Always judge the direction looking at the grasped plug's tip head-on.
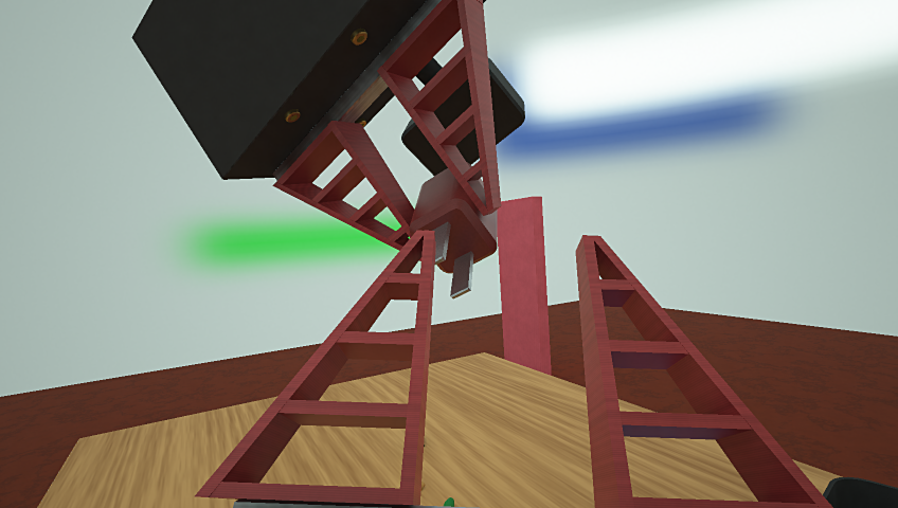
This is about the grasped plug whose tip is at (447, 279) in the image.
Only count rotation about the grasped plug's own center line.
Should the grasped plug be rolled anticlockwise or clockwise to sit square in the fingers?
anticlockwise

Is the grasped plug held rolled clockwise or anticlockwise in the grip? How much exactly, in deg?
clockwise, 9 deg
